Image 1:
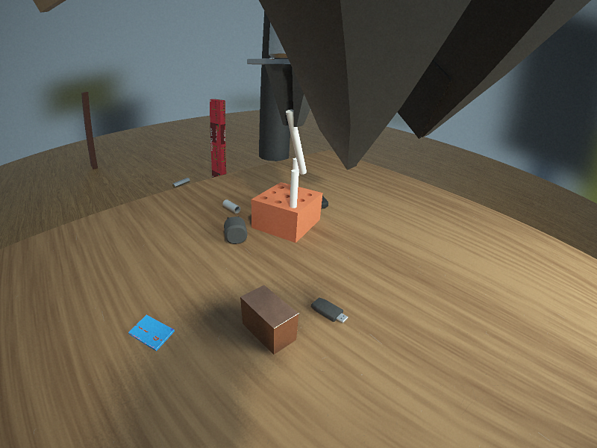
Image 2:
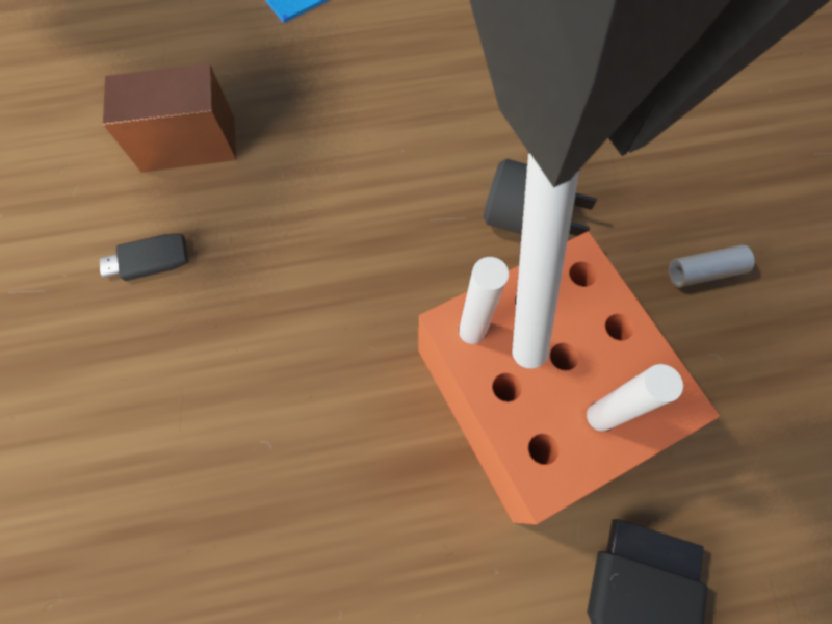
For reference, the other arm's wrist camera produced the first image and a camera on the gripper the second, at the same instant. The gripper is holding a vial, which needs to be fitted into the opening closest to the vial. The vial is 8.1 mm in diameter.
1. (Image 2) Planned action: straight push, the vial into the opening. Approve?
No. Swing the vial's top 4.7 deg right and 20.2 deg down in the image, pivoting on its tip. Then push it straight in.
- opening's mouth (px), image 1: (301, 200)
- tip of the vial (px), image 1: (303, 172)
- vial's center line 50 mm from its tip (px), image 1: (294, 133)
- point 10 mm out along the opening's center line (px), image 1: (301, 192)
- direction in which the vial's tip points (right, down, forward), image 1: [0.18, 0.70, 0.69]
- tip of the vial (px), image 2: (530, 355)
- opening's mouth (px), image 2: (506, 387)
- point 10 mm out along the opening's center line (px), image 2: (512, 379)
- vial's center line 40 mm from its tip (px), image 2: (546, 222)
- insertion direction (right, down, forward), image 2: [0.00, 0.34, 0.94]
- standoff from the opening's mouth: 34 mm
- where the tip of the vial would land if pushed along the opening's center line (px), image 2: (507, 387)
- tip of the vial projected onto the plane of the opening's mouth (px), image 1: (301, 200)
